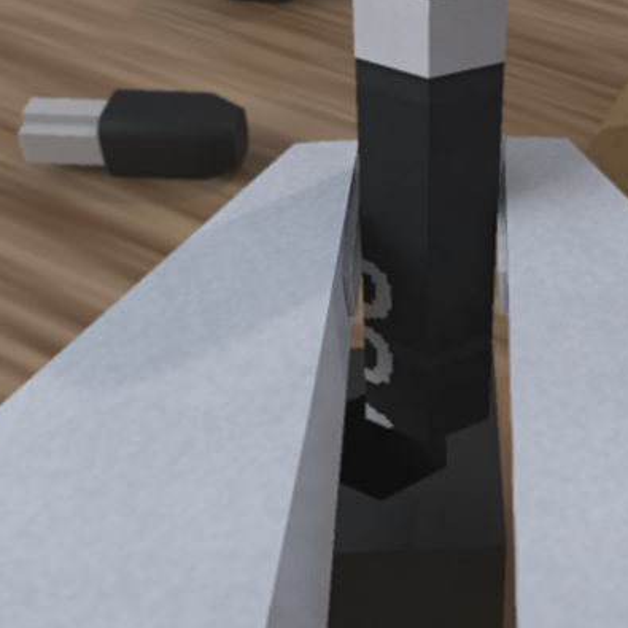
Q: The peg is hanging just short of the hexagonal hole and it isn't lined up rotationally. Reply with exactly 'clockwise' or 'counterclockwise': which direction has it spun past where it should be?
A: clockwise
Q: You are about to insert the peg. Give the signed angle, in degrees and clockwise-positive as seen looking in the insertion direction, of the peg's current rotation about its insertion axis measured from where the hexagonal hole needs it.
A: +2°
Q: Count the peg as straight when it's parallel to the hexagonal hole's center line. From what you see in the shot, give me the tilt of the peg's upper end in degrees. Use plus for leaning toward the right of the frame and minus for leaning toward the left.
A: 2°
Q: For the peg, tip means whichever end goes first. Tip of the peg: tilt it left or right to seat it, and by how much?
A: Right by 2°
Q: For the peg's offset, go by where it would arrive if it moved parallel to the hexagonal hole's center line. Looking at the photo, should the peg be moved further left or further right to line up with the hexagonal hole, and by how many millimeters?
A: Further left, 5.0 mm
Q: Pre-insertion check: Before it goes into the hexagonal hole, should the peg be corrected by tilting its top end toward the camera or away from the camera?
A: Its top end should be tilted 7° toward the camera.
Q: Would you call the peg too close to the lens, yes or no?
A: Yes
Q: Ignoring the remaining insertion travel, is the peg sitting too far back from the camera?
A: No.
